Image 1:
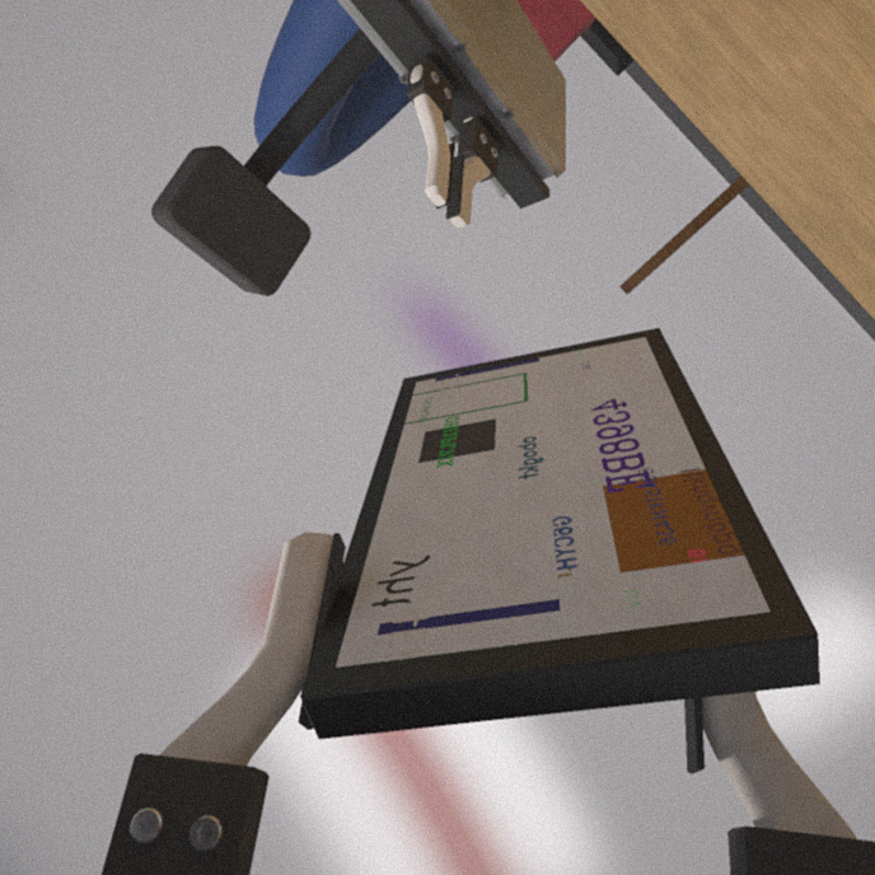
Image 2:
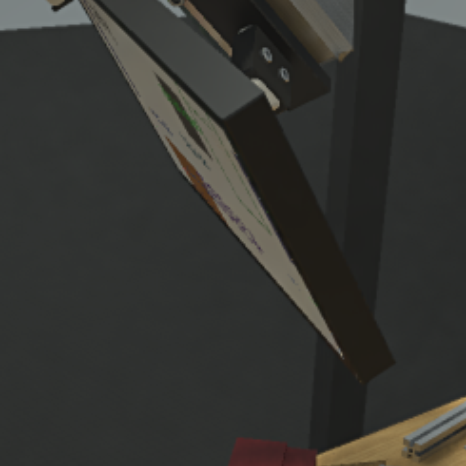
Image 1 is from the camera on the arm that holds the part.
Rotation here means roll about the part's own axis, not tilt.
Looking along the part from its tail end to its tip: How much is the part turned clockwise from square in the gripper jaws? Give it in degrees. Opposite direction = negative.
-15
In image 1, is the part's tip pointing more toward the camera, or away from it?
Away
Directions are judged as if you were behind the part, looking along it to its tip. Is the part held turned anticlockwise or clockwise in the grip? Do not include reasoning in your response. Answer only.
Anticlockwise
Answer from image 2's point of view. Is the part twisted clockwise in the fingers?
Yes
